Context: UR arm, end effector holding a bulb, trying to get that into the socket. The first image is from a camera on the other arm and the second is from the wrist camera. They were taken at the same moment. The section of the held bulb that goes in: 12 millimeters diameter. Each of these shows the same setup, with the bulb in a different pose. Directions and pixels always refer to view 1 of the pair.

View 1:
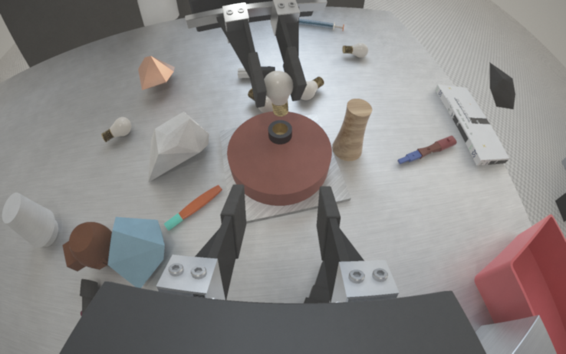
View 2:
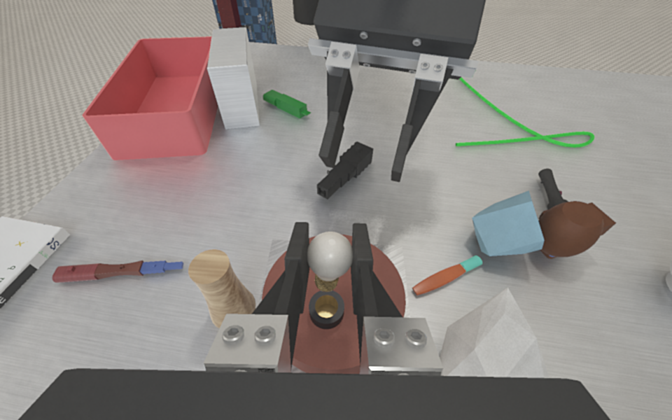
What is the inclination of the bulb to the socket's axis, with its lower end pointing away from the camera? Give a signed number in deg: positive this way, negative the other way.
1

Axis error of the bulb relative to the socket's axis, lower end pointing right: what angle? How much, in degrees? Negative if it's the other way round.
4

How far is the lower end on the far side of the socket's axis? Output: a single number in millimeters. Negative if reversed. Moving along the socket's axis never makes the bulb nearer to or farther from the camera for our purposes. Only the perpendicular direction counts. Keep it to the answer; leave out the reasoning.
-2.9

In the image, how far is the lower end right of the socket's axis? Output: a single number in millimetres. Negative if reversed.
0.8

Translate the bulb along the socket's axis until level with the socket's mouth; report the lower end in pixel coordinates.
[281, 131]

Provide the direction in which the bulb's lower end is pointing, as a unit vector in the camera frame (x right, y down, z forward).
[0.07, 0.52, 0.85]

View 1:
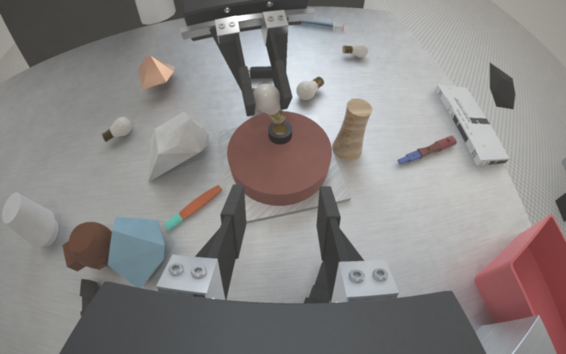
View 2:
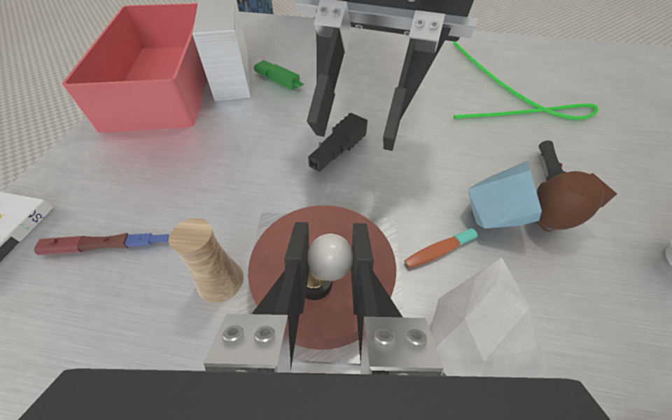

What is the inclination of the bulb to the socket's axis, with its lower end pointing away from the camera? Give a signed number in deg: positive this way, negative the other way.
2

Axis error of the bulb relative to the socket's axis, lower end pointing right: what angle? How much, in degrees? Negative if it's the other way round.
21

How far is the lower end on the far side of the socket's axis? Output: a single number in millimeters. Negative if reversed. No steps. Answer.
3.9

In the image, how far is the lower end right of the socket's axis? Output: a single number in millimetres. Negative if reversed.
-0.9

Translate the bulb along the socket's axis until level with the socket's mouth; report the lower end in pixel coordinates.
[279, 125]

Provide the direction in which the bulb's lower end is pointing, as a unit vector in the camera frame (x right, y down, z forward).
[0.36, 0.47, 0.81]

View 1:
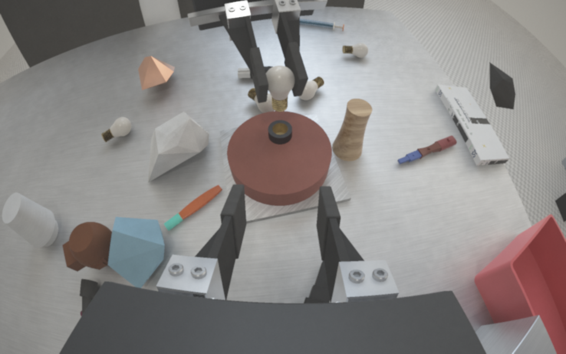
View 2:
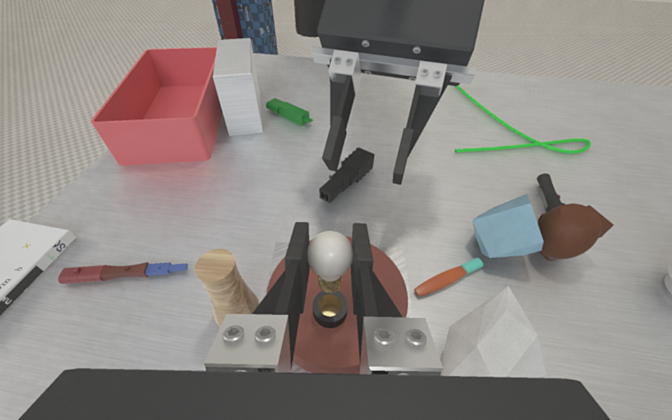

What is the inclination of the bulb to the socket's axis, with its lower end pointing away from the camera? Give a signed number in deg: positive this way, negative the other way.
0

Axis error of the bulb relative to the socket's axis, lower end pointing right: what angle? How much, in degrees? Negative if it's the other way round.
0

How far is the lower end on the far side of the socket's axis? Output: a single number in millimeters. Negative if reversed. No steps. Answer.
0.0

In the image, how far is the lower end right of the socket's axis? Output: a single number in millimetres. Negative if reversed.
0.0

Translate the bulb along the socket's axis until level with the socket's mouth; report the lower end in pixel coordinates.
[280, 128]

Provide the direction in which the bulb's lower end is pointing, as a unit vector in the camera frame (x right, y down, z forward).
[-0.01, 0.54, 0.84]
